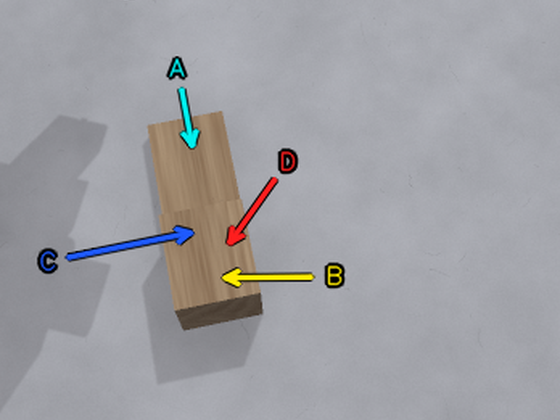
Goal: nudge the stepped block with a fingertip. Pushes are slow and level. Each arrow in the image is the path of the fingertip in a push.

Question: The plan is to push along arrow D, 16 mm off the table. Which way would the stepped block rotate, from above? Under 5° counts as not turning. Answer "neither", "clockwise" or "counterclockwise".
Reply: clockwise
